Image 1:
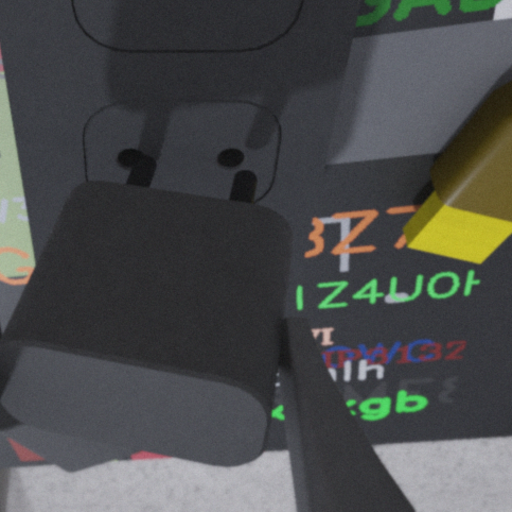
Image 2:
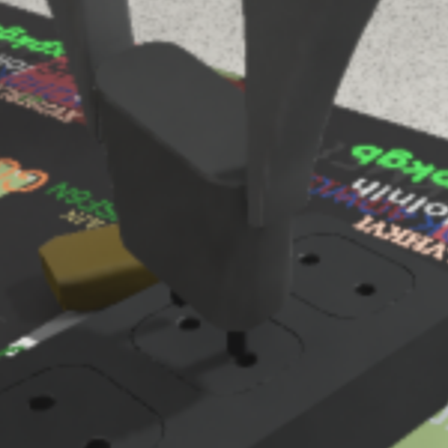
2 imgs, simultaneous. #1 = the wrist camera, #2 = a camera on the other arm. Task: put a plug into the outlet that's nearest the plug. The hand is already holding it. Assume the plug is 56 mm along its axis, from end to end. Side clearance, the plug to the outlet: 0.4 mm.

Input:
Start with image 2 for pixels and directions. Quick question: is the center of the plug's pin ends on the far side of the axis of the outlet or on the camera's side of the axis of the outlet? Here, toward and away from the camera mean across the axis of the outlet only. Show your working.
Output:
Image 2: tip at (208, 325), outlet at (216, 340)
Image 1: tip at (195, 170), outlet at (180, 159)
Let g be the gap along the axis, d the offset away from image 2's camera, and s the offset to the right in image 2
s ≈ -1.5 mm
In image 2 it looks 3.4 mm out along the axis: 0.81 g + 0.59 d = 3.4
In image 1 it looks 2.7 mm across the axis (right is positive): 0.75 d - 0.67 s = 2.7
Solving: g = 2.6 mm, d = 2.3 mm
So: far side
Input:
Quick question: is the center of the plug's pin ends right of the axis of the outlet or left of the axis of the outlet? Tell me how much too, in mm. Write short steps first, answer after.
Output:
Tip at (208, 325), outlet at (216, 340)
Gap along the axis ≈ 2.6 mm
Pushed straight in, it lands at (209, 335)
Its miss has a component of 6.5 px left
Scale that way ≈ 4.44 px/mm
Offset = 6.5 / 4.44 = 1.5 mm
So: left, 1.5 mm
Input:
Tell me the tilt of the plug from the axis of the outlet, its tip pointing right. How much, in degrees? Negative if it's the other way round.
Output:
-1
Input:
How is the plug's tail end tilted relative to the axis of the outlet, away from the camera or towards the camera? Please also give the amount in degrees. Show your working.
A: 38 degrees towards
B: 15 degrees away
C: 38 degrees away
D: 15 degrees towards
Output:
If it were straight, the plug would be seen about 55° from end-on
It's seen about 40° from end-on
Its tail end leans 55 - 40 = 15° towards the camera, so its tip points away from the camera
So: D
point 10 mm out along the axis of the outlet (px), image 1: (182, 198)
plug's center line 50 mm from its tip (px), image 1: (136, 374)
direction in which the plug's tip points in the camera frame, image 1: [0.23, -0.61, 0.76]
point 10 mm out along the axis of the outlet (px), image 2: (213, 302)
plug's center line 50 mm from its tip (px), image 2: (195, 137)
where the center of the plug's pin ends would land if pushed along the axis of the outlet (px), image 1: (195, 160)
